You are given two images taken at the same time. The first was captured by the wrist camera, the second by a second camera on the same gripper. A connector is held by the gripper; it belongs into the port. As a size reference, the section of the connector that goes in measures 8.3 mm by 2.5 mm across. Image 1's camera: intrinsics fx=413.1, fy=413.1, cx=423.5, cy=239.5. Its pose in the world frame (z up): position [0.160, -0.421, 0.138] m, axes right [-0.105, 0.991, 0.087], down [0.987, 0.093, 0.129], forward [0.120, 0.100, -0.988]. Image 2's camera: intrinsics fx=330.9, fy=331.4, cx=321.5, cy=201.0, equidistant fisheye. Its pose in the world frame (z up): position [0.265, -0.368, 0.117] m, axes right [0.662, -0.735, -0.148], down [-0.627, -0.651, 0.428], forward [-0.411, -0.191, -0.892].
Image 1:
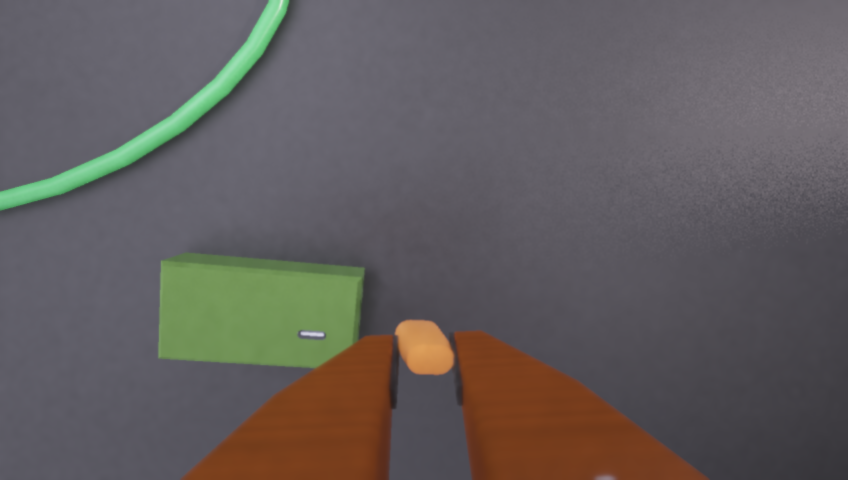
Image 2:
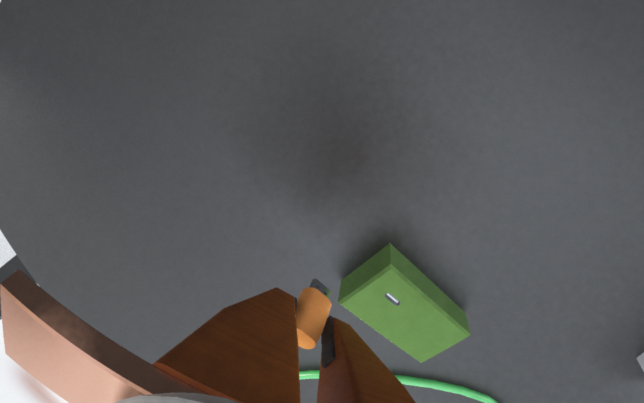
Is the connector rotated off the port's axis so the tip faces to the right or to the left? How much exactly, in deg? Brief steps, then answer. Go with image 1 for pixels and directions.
Tip at (413, 326)
20 mm back along its center line: (425, 350)
If it were straight, that would be at (418, 355)
The difference has a component of 6.0 px to the right
At about 4.26 px/mm, that's 6.0 / 4.26 = 1.4 mm
Its tail end leans asin(1.4 / 20) = 4° that way, so its tip points to the left
=> Left, 4 degrees
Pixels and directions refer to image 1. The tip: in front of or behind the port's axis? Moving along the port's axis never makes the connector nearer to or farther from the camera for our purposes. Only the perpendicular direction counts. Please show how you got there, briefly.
Image 1: tip at (413, 326), port at (311, 335)
Image 2: tip at (321, 286), port at (392, 299)
Let g be the gap along the axis, d the offset away from image 1's camera, and s the offset to the right in image 1
s ≈ 28.3 mm
In image 1 it looks -13.3 mm out along the axis: 0.38 g + 0.89 d - 0.26 s = -13.3
In image 2 it looks -5.7 mm out along the axis: 0.67 g - 0.42 d - 0.61 s = -5.7
Solving: g = 10.3 mm, d = -11.1 mm
=> In front
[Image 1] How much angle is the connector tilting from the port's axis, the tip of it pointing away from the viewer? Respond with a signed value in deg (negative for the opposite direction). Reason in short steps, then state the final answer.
Tip at (413, 326)
20 mm back along its center line: (425, 350)
If it were straight, that would be at (418, 355)
The difference has a component of 5.8 px toward the viewer
At about 4.15 px/mm, that's 5.8 / 4.15 = 1.4 mm
Its tail end leans asin(1.4 / 20) = 4° that way, so its tip points away from the viewer
=> 4
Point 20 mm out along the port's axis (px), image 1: (297, 363)
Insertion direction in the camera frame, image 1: [-0.09, -0.13, 0.99]
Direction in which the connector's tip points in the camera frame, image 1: [-0.17, -0.07, 0.98]
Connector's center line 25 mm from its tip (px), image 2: (301, 336)
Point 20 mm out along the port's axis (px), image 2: (393, 336)
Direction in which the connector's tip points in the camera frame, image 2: [0.25, -0.42, 0.88]
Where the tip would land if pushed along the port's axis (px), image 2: (325, 268)
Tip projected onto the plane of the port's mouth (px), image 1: (411, 314)
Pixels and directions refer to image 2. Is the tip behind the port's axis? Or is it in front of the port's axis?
In front
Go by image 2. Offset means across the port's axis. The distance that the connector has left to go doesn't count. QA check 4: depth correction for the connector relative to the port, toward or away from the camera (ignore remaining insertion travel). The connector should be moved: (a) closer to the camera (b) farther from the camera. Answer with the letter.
b
